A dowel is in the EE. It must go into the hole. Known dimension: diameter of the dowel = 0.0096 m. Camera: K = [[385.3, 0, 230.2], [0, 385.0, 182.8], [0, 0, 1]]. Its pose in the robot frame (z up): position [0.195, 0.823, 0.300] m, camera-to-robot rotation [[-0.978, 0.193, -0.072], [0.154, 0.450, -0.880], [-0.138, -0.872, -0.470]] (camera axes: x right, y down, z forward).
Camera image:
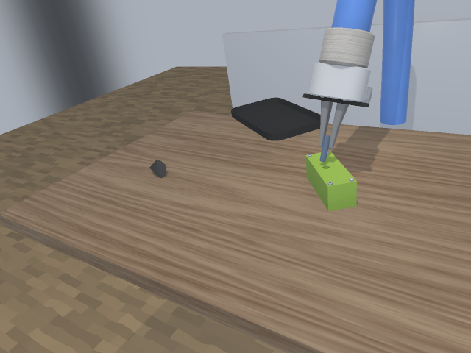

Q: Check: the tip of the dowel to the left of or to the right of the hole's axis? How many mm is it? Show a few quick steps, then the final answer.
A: Leading end at (322, 161), hole at (326, 167)
Gap along the axis ≈ 7.6 mm
Pushed straight in, it lands at (322, 165)
Its miss has a component of 3.3 px to the left
Scale that way ≈ 0.65 px/mm
Offset = 3.3 / 0.65 = 5.1 mm
So: Left, 5.1 mm

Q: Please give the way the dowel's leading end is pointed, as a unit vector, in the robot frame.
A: [0.31, 0.18, -0.94]

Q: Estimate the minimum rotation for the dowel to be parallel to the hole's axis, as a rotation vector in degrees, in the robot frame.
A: [-11, 18, 0]

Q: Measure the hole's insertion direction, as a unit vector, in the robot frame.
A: [0.00, 0.00, -1.00]

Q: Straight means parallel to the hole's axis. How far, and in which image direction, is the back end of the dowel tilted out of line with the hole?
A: 13° to the right

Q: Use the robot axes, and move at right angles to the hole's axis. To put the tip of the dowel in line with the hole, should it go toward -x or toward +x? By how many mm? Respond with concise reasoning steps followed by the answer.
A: Move to the right ≈ 5.1 mm, along [-0.94, 0.35, 0.00]
Move away from the viewer ≈ -6.9 mm, along [-0.35, -0.94, 0.00]
x: 5.1 × -0.94 + -6.9 × -0.35 = -2.4 mm
So: -x, 2.4 mm

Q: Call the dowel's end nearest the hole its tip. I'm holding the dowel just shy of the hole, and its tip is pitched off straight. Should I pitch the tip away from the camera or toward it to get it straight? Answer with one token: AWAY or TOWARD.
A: AWAY
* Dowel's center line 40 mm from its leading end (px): (327, 136)
